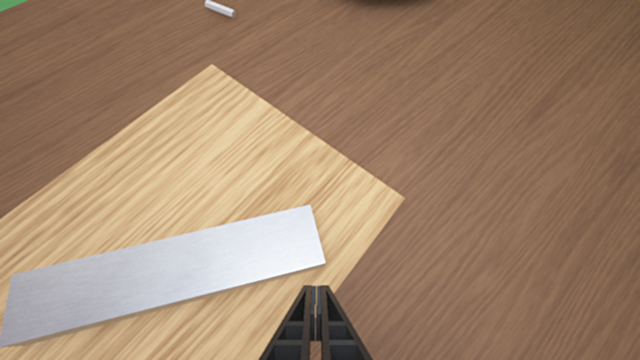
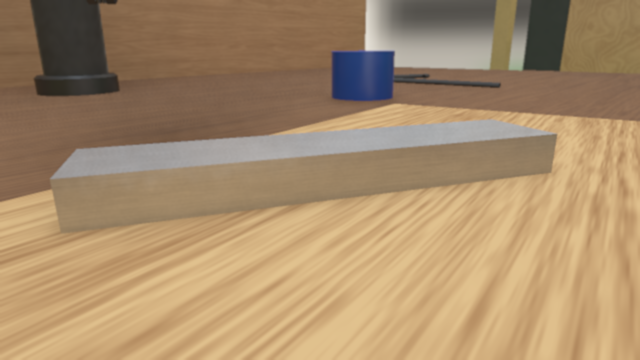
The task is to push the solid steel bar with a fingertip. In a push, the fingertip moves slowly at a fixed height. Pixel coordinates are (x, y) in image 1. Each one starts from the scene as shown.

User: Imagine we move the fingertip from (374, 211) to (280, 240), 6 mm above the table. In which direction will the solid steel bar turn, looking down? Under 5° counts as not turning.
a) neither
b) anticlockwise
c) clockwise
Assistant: a

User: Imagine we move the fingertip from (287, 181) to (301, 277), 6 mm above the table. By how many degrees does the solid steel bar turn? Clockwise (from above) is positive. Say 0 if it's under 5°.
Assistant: 29

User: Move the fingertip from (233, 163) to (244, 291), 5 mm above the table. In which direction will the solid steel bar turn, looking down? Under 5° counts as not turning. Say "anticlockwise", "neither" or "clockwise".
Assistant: clockwise

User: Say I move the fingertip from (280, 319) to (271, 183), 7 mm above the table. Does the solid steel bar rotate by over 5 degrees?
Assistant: Yes.

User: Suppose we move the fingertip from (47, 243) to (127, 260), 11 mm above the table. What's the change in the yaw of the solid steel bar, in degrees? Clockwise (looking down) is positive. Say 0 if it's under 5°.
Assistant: -13

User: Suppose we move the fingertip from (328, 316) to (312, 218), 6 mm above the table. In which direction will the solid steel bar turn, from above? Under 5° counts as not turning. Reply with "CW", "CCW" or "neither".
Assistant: CCW

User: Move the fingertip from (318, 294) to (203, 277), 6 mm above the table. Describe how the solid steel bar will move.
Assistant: It slides, and turns counterclockwise by about 10° (seen from above).

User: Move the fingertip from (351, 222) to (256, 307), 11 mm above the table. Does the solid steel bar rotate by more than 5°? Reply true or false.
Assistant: true

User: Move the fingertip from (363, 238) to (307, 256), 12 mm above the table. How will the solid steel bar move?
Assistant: It slides along with almost no turn.
